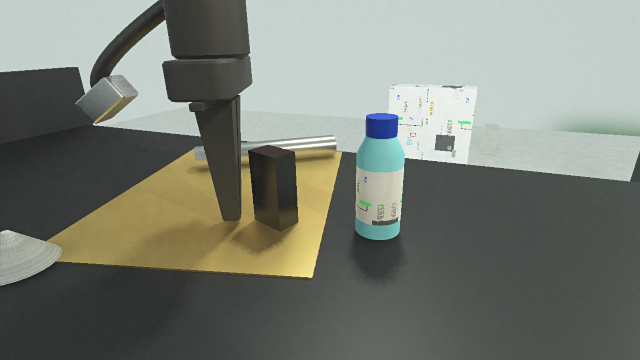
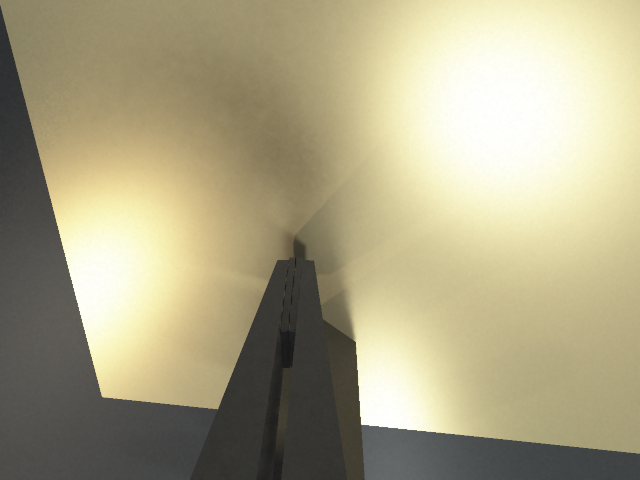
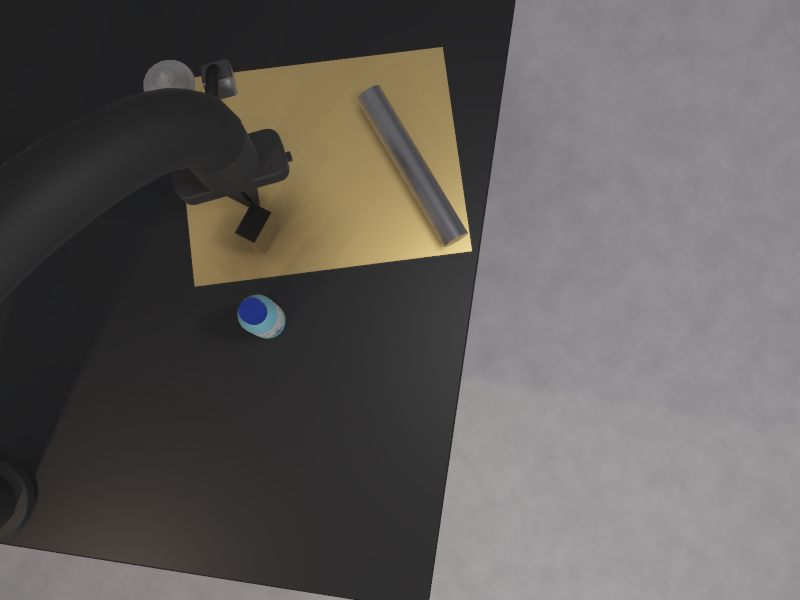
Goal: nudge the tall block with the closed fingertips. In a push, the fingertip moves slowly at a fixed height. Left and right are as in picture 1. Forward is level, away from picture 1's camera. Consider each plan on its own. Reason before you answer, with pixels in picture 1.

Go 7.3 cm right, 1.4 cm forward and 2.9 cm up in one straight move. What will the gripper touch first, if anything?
Path of the gripper's tip: [232, 218] to [303, 186]
Height above the table: 0.4 cm to 3.3 cm
After 1.0 cm, a finger hits the tall block at [248, 150].
Answer: The tall block

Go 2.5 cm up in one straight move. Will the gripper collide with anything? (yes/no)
Path of the gripper's tip: [232, 218] to [229, 196]
Height above the table: 0.4 cm to 2.9 cm
Nothing is in the way.
Answer: no
